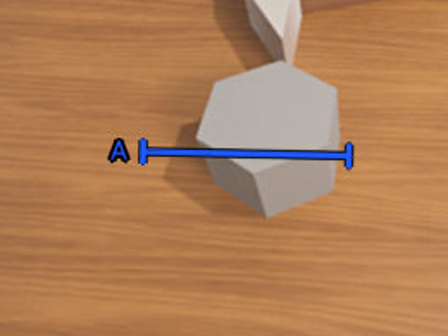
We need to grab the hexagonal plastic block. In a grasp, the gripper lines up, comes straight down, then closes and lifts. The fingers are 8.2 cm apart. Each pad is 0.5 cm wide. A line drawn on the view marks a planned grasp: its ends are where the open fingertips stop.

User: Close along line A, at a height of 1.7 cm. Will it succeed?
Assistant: Yes
